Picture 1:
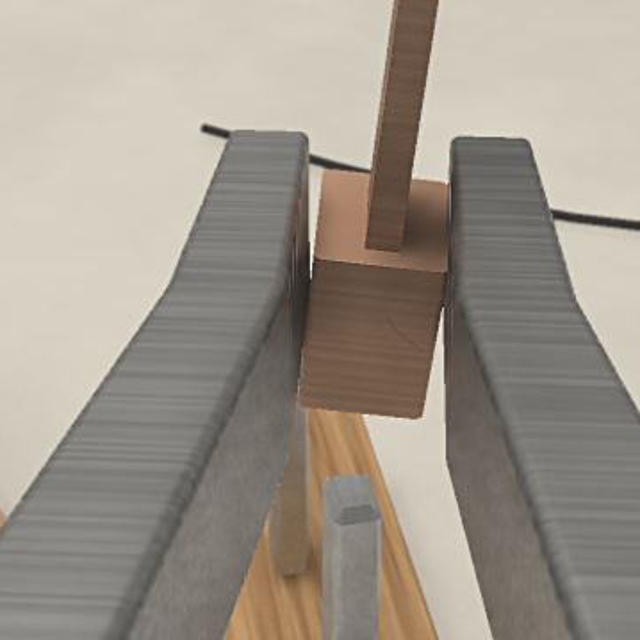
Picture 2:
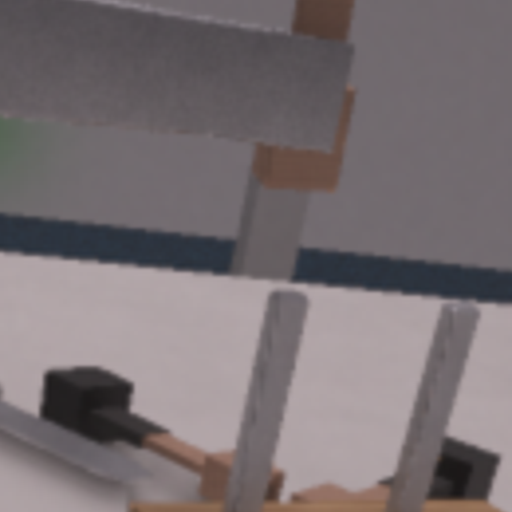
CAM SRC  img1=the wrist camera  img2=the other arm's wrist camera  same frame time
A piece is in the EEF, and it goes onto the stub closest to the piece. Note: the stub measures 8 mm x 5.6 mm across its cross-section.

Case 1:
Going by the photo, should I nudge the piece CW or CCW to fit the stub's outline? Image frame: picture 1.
Nudge it 14° CCW.
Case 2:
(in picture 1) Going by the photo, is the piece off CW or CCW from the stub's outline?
It's off 14° CW.
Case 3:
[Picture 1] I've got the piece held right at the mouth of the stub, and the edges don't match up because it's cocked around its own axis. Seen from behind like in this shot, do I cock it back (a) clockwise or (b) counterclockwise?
b
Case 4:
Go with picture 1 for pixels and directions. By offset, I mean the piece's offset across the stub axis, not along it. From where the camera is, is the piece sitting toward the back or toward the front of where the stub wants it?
front
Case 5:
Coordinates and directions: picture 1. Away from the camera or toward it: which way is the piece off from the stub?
toward
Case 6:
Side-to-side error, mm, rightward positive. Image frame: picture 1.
1.0 mm
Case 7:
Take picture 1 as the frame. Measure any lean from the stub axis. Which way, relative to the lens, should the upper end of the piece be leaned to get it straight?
Away from the lens
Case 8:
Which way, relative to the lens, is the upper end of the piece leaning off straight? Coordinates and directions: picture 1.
Toward the lens
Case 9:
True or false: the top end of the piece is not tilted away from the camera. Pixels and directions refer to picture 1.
True
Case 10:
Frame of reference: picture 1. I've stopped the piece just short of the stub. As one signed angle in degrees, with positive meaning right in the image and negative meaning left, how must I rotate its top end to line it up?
-5°
